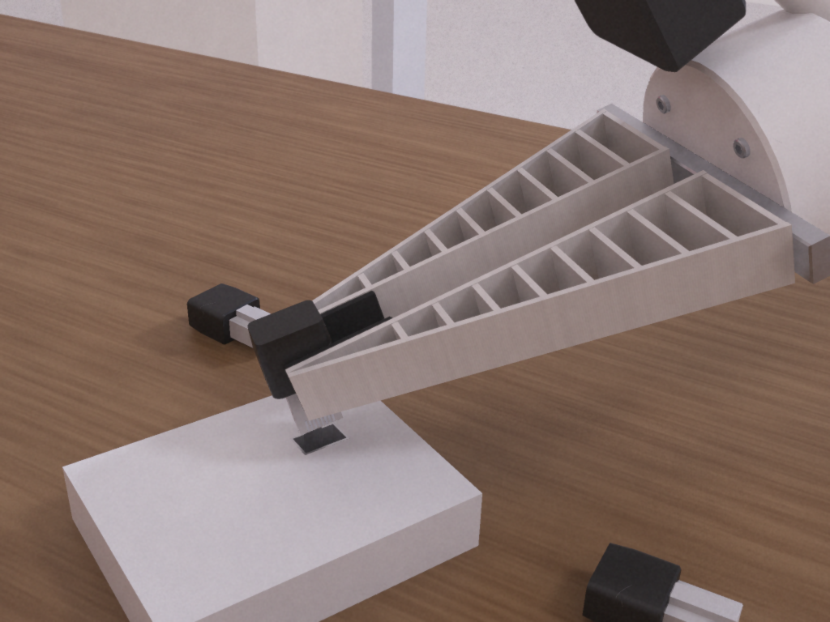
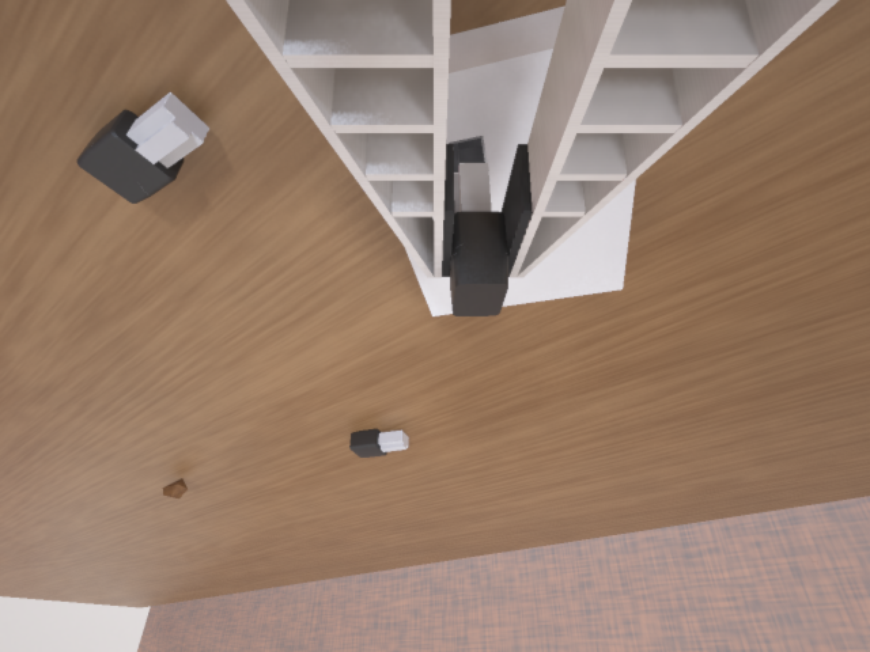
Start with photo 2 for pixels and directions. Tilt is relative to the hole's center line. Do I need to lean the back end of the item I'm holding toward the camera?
Yes.

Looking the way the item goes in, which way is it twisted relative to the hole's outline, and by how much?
Clockwise, 13°
